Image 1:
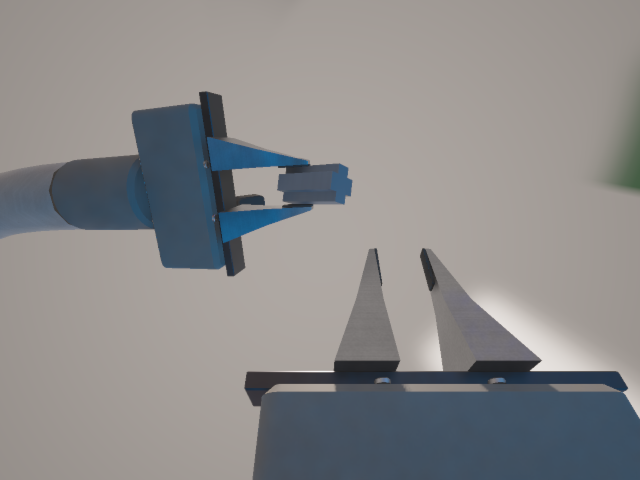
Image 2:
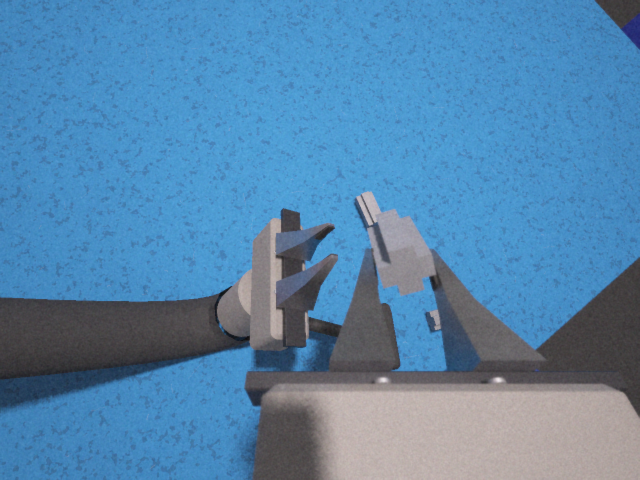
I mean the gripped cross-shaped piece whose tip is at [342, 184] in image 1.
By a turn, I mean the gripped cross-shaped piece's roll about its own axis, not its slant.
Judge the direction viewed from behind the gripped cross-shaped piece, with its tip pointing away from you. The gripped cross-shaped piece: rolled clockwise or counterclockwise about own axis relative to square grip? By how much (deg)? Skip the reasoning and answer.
19.2 degrees counterclockwise
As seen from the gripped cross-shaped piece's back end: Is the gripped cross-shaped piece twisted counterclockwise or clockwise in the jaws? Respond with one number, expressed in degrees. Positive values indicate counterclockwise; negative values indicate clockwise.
19.2
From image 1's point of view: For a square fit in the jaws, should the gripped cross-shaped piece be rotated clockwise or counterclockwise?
Counterclockwise
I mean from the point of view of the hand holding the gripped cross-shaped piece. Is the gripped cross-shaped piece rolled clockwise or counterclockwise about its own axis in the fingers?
Counterclockwise
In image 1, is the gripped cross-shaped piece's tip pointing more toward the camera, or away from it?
Toward
